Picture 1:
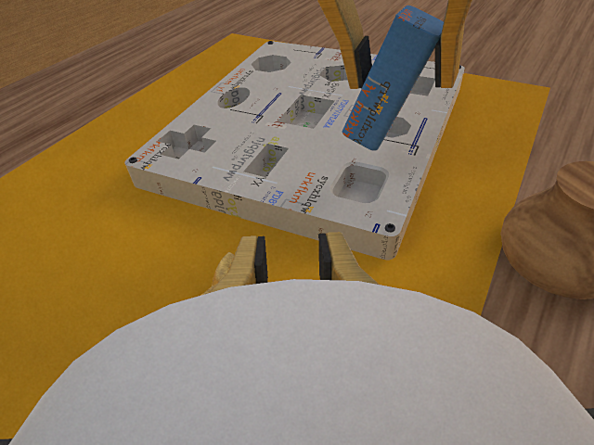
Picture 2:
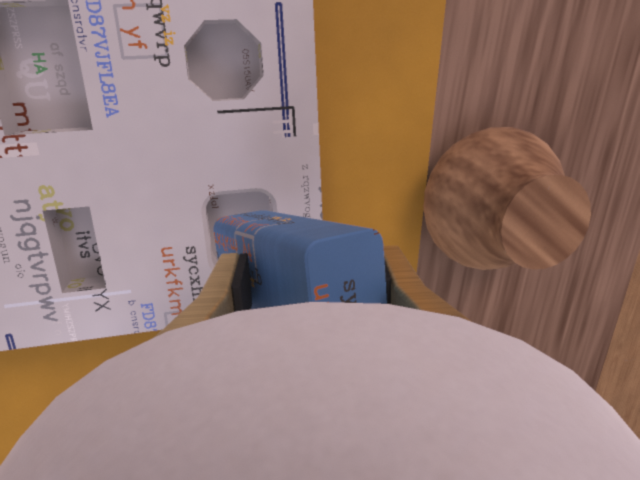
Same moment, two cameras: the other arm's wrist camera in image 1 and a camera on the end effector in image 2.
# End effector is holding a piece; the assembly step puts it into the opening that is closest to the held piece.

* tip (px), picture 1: [364, 133]
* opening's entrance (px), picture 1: [359, 181]
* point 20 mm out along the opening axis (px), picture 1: [361, 153]
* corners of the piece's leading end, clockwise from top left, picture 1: [355, 115], [387, 132], [374, 152], [340, 134]
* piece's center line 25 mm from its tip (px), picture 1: [385, 92]
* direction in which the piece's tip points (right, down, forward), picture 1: [-0.31, 0.66, 0.69]
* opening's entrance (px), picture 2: [242, 233]
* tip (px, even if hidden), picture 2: [247, 253]
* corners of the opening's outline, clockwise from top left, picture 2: [203, 196], [271, 190], [277, 267], [213, 274]
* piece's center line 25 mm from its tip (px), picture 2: [280, 266]
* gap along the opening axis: 31.2 mm
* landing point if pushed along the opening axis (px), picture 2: [242, 227]
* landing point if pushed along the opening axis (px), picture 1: [361, 178]

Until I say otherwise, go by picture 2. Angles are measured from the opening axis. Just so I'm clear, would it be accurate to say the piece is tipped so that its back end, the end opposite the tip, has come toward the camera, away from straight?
Yes

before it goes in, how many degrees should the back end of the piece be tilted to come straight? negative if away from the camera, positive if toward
-6.5°

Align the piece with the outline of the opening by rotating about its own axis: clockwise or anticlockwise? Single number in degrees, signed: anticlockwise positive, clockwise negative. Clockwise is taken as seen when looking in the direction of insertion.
0.0

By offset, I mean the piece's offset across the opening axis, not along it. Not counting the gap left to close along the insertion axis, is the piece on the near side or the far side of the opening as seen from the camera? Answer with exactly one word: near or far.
near

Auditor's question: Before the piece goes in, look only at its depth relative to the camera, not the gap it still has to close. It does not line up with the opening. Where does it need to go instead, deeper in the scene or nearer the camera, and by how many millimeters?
Deeper in the scene, 2.6 mm

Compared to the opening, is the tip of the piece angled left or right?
Left.

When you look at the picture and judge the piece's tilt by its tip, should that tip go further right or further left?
The tip should go further right.

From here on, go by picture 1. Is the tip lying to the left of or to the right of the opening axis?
right

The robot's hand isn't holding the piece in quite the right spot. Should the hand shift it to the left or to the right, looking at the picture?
It should shift it to the left.
